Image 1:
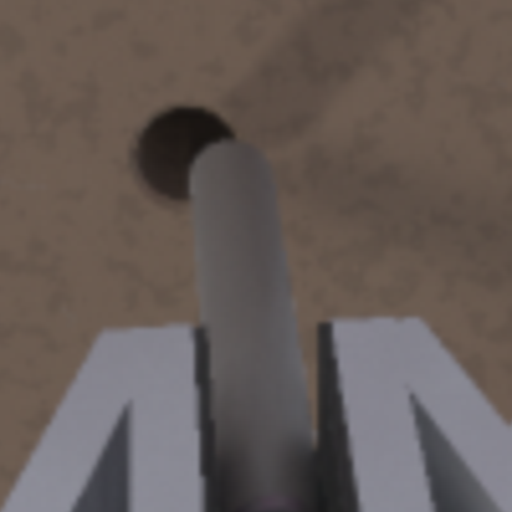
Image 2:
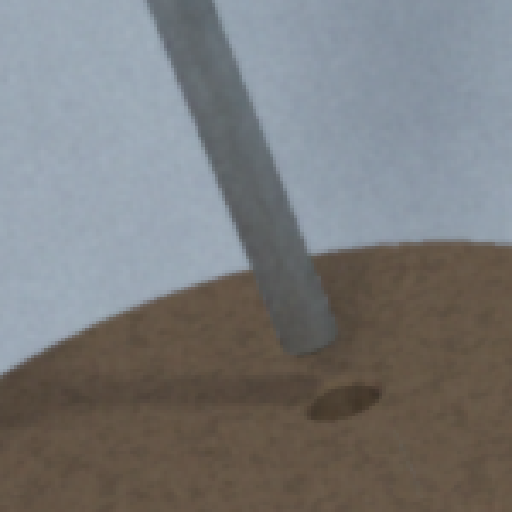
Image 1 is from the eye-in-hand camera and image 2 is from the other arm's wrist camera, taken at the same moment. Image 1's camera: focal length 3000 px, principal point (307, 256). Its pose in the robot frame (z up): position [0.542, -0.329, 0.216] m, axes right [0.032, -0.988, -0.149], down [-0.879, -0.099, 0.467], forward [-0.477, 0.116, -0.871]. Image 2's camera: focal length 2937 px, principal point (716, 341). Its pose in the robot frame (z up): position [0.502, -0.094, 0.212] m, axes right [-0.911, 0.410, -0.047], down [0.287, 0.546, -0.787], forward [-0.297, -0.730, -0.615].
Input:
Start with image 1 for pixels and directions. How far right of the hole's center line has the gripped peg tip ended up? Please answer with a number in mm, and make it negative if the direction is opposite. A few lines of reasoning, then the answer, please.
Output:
Tip at (231, 177), hole at (188, 157)
Gap along the axis ≈ 5.0 mm
Pushed straight in, it lands at (228, 146)
Its miss has a component of 40.9 px right
Scale that way ≈ 15.59 px/mm
Offset = 40.9 / 15.59 = 2.6 mm
Answer: 2.6

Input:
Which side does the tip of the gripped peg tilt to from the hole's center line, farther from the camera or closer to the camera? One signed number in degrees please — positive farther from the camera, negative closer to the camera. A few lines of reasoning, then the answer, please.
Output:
If it were straight, the gripped peg would be seen about 23° from end-on
It's seen about 19° from end-on
Its tail end leans 23 - 19 = 4° closer to the camera, so its tip points farther from the camera
Answer: 4
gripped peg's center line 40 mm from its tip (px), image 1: (261, 437)
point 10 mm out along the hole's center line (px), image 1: (192, 220)
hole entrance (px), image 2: (342, 398)
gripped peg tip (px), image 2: (311, 342)
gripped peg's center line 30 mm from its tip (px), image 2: (198, 48)
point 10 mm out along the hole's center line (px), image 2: (313, 302)
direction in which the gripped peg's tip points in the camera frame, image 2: [0.26, 0.83, 0.49]
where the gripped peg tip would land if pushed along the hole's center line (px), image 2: (326, 390)
